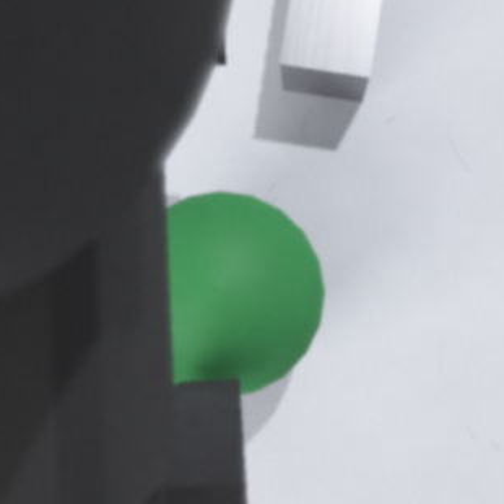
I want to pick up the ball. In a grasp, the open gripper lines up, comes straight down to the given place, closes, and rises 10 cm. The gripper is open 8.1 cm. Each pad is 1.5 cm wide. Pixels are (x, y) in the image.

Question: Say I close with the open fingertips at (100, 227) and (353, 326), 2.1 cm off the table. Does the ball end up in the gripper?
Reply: Yes
